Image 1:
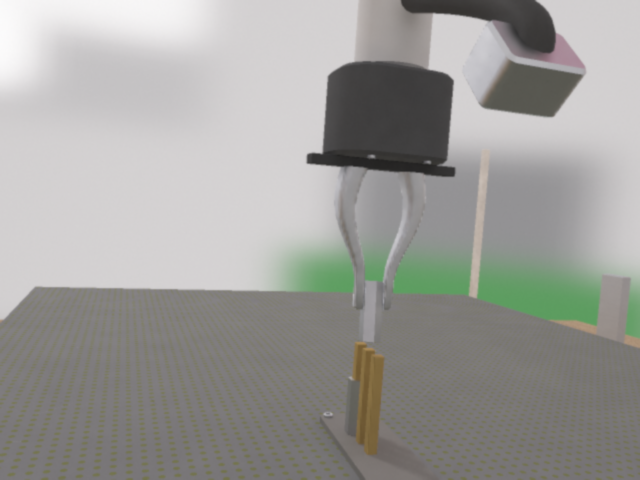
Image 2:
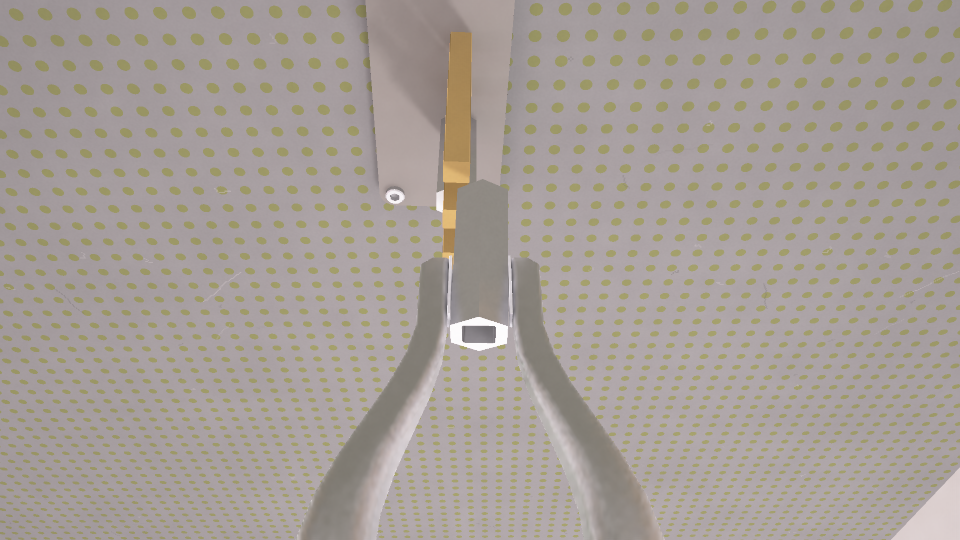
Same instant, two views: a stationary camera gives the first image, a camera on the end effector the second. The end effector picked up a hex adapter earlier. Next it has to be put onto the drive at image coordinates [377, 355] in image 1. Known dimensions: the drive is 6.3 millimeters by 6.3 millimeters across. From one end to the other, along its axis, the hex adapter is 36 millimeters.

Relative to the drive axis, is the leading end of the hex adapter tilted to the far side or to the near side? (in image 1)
near side
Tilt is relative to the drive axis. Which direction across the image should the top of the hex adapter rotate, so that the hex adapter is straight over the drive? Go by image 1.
Right
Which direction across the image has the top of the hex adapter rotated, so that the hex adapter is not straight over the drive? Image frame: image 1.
Left
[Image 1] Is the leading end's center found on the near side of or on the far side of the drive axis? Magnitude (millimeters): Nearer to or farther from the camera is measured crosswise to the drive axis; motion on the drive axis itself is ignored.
near side, 2.3 mm
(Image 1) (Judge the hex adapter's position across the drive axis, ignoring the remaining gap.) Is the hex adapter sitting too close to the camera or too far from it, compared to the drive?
Too close
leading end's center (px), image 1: (369, 341)
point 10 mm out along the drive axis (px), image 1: (379, 339)
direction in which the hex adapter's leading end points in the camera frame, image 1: [-0.05, 1.00, -0.07]
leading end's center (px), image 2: (482, 197)
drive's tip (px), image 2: (456, 172)
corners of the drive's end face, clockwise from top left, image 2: (443, 161), (470, 162), (469, 183), (442, 182)
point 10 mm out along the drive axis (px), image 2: (455, 200)
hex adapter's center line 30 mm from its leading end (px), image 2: (479, 307)
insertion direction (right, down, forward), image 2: [0.00, -0.73, 0.69]
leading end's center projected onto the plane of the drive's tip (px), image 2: (482, 173)
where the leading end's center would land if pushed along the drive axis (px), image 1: (368, 355)
